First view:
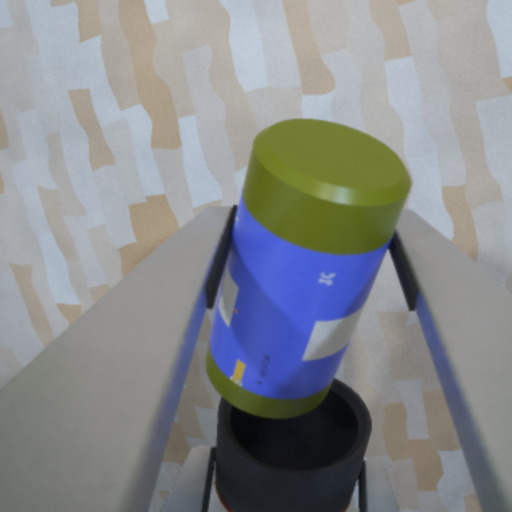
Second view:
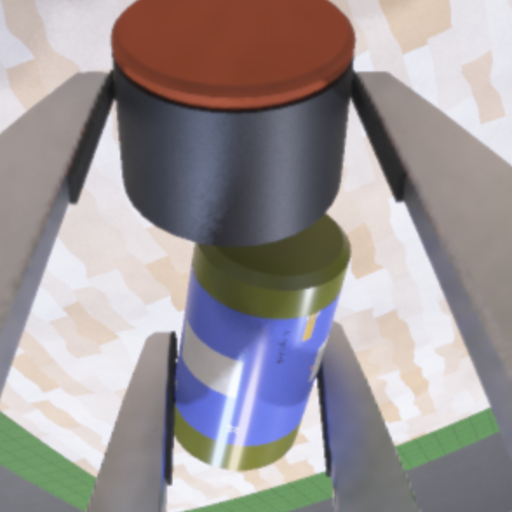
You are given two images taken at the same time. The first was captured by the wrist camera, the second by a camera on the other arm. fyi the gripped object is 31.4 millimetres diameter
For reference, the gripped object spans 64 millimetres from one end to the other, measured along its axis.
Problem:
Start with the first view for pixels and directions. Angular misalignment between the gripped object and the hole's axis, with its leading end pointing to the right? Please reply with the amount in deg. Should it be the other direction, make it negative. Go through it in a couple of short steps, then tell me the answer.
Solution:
Leading end at (266, 373)
50 mm back along its center line: (317, 211)
If it were straight, that would be at (288, 193)
The difference has a component of 31.7 px to the right
At about 4.89 px/mm, that's 31.7 / 4.89 = 6.5 mm
Its tail end leans asin(6.5 / 50) = 7° that way, so its leading end points to the left
=> -7
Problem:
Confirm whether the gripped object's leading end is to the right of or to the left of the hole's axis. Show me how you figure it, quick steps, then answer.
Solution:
Leading end at (266, 373), hole at (295, 415)
Gap along the axis ≈ 15.4 mm
Pushed straight in, it lands at (261, 414)
Its miss has a component of 33.2 px to the left
Scale that way ≈ 3.81 px/mm
Offset = 33.2 / 3.81 = 8.7 mm
=> Left
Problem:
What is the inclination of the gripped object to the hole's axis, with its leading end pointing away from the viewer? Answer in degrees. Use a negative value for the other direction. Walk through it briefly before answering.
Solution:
If it were straight, the gripped object would be seen about 48° from end-on
It's seen about 42° from end-on
Its tail end leans 48 - 42 = 6° toward the viewer, so its leading end points away from the viewer
=> 6
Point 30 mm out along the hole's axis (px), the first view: (309, 329)
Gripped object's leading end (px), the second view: (275, 231)
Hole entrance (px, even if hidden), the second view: (231, 170)
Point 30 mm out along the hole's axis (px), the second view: (230, 277)
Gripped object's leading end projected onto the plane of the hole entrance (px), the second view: (279, 172)
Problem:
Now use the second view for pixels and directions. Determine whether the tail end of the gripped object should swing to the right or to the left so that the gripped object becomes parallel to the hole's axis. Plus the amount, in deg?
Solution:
7° right
